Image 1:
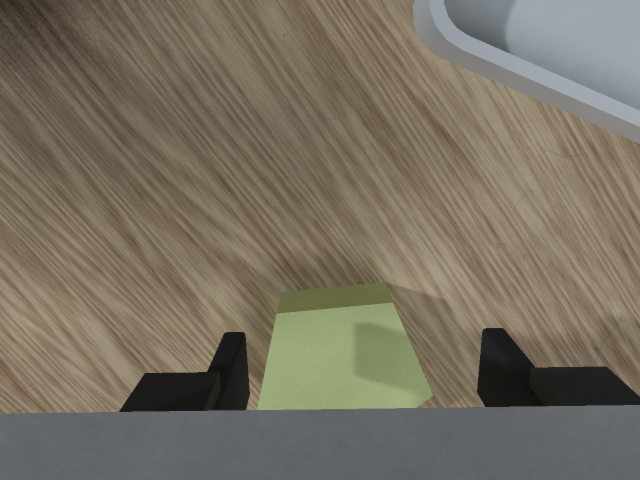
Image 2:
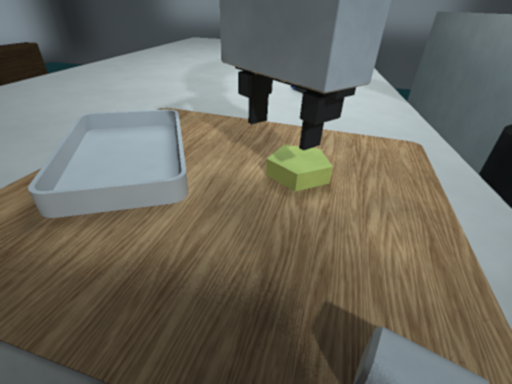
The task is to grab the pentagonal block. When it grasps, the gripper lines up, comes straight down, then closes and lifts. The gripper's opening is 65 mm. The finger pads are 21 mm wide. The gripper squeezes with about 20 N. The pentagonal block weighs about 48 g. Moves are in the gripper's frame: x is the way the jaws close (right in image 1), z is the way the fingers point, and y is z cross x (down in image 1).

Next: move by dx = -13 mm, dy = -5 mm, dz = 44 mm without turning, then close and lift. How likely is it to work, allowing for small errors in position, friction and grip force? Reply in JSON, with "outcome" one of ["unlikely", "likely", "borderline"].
{"outcome": "borderline"}

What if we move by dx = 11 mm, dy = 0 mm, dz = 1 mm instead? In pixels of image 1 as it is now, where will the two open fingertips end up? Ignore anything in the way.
(287, 361) and (517, 358)

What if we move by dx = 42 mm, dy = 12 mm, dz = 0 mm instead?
(394, 400) and (621, 397)

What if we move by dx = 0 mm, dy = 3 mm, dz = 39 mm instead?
(265, 312) and (442, 309)

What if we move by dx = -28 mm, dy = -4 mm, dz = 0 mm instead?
(146, 353) and (378, 349)

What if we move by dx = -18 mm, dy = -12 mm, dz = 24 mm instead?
(202, 291) and (401, 288)
